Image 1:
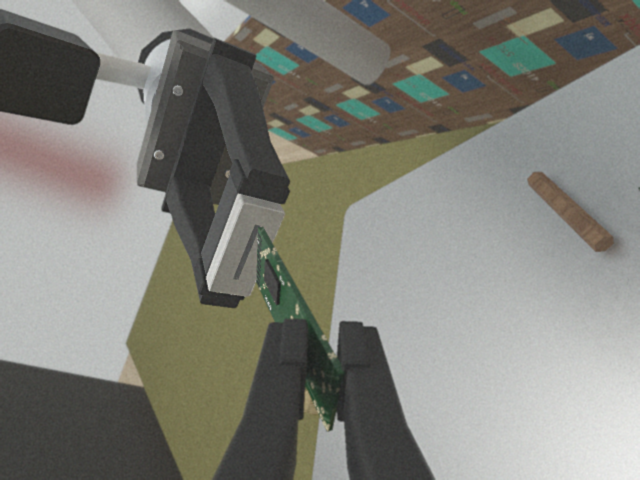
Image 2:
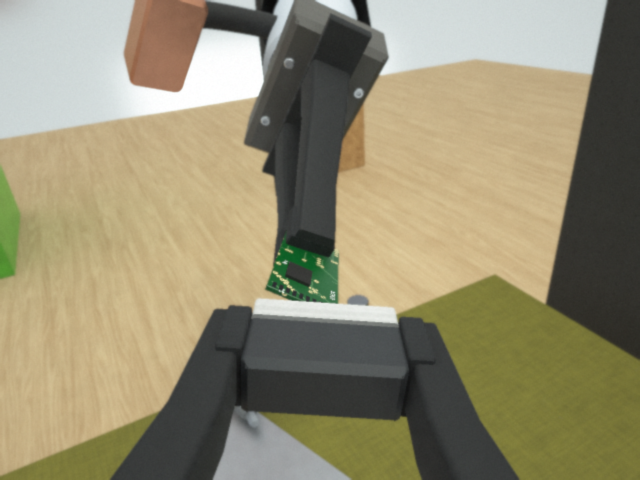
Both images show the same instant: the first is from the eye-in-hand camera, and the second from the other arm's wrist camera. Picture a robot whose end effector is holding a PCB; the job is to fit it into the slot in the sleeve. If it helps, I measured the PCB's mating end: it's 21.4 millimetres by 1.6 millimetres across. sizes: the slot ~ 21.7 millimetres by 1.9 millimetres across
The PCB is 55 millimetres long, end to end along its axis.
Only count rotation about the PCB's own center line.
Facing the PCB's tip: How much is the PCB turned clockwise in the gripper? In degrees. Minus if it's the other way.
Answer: -3
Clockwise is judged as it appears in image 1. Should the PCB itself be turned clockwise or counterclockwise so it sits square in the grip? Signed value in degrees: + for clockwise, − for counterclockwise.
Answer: -3
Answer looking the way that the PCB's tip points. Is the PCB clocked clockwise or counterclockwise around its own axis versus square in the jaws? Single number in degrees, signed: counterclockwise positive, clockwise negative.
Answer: -3
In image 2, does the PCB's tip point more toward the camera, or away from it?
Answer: Toward
